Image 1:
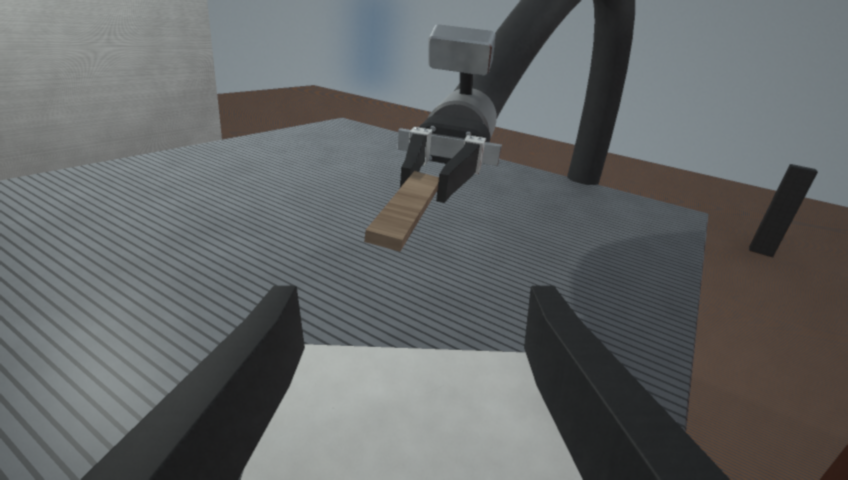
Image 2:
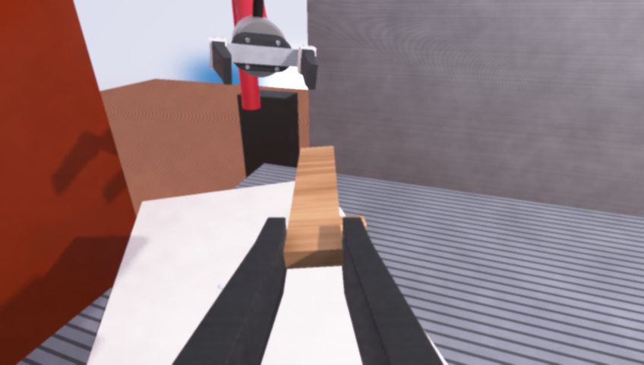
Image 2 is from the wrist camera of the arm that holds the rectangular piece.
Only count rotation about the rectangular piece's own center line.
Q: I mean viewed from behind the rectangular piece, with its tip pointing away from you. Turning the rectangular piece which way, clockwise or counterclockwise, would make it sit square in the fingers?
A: clockwise

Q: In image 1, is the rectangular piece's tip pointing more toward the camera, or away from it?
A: toward

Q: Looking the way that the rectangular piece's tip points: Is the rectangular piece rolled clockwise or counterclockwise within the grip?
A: counterclockwise
